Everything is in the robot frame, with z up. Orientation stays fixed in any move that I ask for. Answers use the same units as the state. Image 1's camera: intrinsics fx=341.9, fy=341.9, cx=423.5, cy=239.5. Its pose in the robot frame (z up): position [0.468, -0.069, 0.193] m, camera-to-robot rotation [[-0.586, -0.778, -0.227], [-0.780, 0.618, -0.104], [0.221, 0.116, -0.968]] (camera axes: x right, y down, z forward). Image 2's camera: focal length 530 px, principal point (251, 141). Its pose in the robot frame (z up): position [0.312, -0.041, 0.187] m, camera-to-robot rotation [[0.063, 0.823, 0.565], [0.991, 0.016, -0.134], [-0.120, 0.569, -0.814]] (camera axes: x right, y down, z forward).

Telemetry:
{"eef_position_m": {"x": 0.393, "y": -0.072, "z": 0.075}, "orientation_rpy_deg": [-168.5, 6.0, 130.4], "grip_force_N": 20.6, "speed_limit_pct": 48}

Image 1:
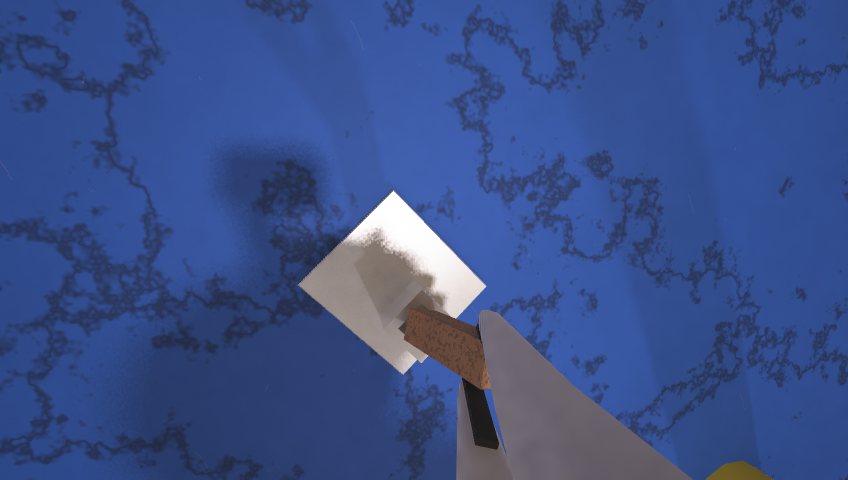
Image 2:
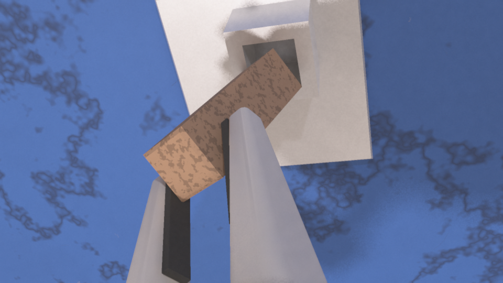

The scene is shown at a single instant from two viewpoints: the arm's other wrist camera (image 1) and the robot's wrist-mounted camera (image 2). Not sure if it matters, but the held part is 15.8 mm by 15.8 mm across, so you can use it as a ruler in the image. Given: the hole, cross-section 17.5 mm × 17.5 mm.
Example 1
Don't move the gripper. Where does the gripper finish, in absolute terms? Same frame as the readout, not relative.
{"x": 0.393, "y": -0.072, "z": 0.075}
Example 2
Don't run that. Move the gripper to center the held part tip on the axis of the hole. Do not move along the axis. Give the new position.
{"x": 0.390, "y": -0.072, "z": 0.075}
